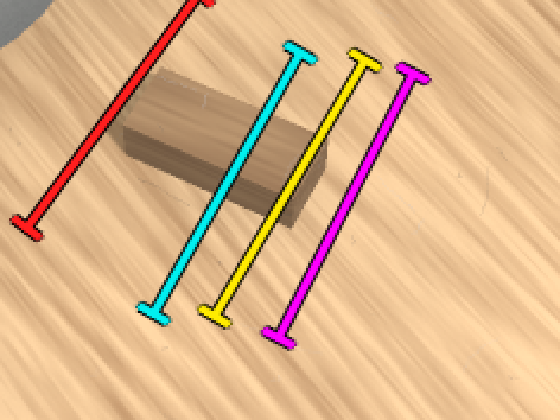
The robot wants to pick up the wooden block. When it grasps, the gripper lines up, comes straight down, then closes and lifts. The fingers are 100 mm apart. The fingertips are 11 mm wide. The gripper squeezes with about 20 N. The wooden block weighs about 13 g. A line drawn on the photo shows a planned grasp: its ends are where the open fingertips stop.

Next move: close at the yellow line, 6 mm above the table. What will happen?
It's held firmly, and lifts cleanly.
